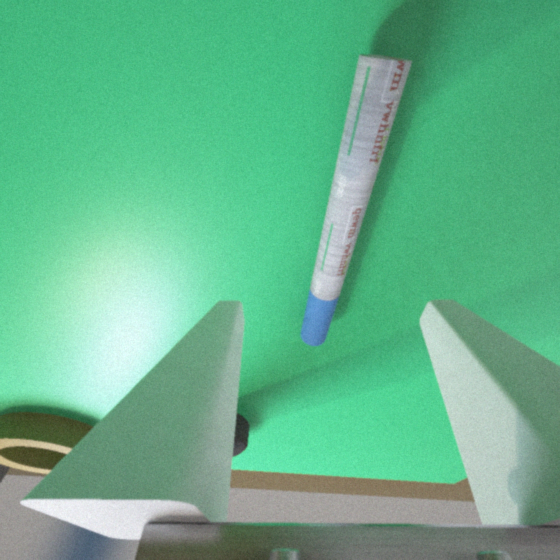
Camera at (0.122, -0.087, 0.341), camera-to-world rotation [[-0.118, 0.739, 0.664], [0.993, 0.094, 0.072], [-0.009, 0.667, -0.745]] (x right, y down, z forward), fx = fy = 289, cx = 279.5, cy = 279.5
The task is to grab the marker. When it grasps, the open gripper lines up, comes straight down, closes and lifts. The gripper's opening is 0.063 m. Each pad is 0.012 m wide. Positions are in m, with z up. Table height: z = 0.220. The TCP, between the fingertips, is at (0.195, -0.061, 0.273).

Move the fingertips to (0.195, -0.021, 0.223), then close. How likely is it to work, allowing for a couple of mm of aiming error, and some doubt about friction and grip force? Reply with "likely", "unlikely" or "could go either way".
unlikely
